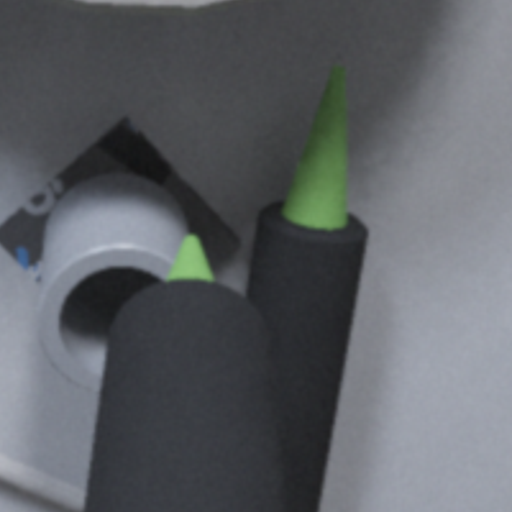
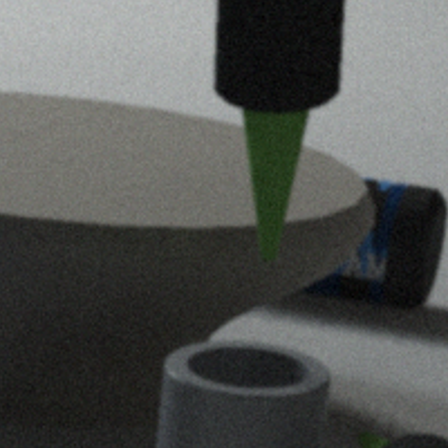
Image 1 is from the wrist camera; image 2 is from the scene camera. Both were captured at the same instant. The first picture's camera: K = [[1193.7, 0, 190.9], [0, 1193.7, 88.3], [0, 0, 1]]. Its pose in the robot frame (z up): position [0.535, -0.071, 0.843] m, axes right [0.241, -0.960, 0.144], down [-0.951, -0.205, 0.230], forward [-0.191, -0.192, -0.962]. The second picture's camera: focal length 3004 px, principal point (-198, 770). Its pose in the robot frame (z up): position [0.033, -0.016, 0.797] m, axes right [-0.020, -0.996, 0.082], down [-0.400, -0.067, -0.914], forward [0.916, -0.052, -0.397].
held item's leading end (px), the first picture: (190, 243)
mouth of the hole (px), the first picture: (120, 322)
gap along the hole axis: 11 mm

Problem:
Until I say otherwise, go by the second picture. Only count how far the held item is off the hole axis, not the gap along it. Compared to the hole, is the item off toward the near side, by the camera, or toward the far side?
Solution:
Toward the far side, 20 mm.

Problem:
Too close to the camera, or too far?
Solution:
Too far.
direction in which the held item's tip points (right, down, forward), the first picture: [0.01, -0.33, 0.94]

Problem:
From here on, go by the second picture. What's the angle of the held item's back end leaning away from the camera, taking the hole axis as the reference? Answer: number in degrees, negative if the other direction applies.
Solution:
-5

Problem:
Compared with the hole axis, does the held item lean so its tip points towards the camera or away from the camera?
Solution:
away
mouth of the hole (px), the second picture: (248, 367)
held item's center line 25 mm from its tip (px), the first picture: (188, 341)
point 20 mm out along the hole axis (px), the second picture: (262, 237)
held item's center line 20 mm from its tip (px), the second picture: (274, 132)
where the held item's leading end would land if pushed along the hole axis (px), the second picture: (261, 326)
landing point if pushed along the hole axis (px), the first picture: (185, 212)
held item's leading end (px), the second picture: (268, 258)

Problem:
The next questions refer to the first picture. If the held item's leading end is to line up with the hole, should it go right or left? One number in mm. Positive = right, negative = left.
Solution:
-11

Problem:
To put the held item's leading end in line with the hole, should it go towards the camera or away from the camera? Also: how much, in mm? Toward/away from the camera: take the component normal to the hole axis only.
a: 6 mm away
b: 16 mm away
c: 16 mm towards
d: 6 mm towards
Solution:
b

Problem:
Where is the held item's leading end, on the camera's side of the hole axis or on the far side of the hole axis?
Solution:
camera's side
